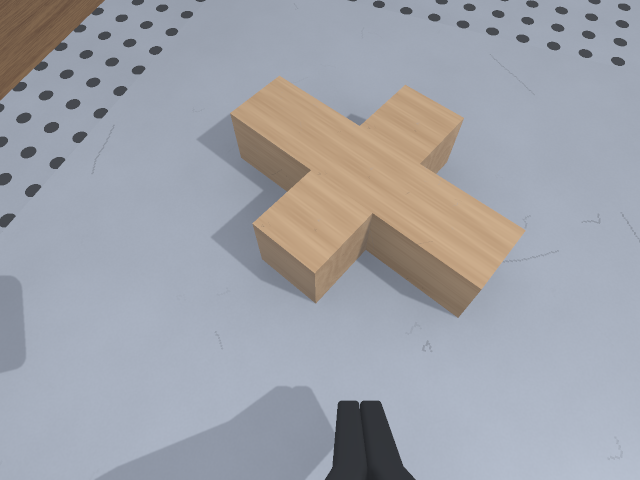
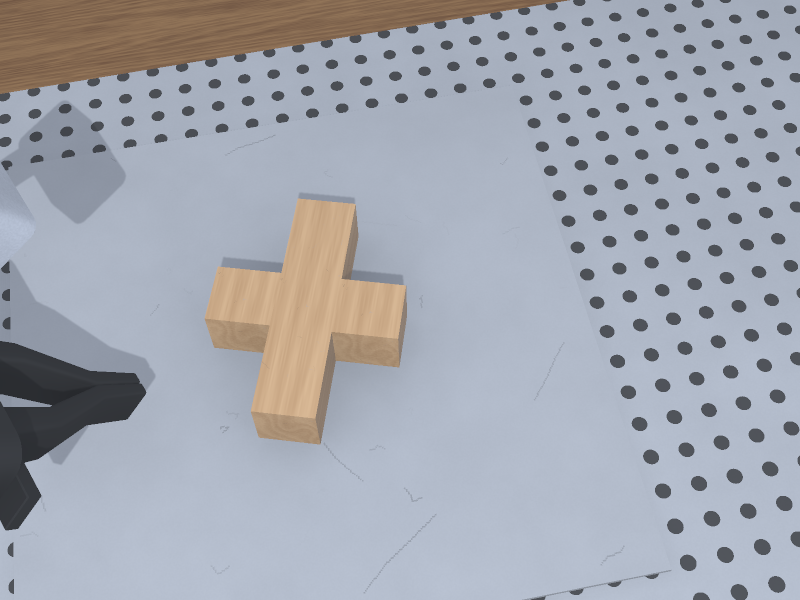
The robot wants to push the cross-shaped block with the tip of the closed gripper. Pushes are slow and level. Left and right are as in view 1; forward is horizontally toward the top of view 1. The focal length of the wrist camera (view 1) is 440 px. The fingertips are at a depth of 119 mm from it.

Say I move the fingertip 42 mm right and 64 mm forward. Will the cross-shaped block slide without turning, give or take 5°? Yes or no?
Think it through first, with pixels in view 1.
The push goes from [359, 428] to [474, 224].
In view 1, it goes mostly up.
The center of mass is at [362, 188]. Projected to the push's height, it's at [364, 178].
The push's line passes right of the center of mass.
Pushing up, right of the center of mass, turns it counterclockwise.
Answer: No
